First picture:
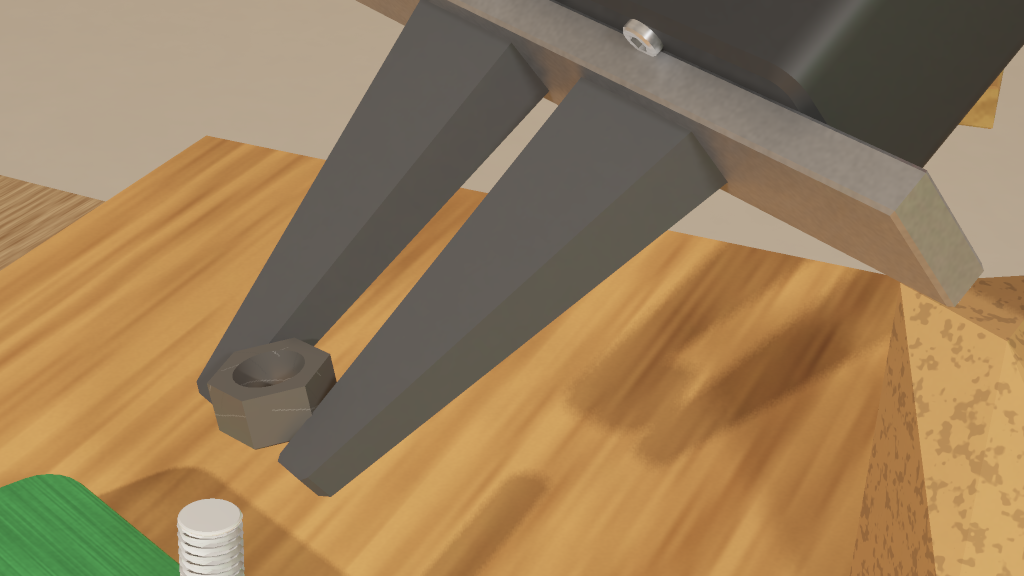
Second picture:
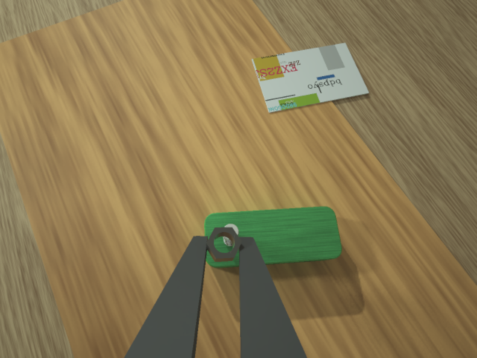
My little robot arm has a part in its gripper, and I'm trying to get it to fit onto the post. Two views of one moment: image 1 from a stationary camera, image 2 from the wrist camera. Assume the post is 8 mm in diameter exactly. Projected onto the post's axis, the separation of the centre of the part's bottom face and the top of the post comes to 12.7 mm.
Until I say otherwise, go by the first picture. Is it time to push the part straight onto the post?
No. Swing the part's top 11° right, pivoting on its leading end. Move the part 8.9 mm left and 1.0 mm closer to the camera. Then guide it straight on.
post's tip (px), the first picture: x=209, y=515
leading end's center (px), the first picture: x=281, y=417
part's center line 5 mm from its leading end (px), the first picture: x=272, y=381
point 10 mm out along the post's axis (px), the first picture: x=206, y=444
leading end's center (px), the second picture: x=222, y=246
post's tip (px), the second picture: x=230, y=231
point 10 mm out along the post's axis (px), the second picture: x=230, y=228
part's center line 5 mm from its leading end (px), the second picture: x=223, y=243
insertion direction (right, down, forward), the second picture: [-0.03, 0.33, 0.94]
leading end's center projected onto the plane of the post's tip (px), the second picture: x=223, y=249
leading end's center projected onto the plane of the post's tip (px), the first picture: x=283, y=507

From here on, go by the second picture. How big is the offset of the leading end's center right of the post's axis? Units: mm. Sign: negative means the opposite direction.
-3.5

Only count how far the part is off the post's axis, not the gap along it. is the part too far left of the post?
yes
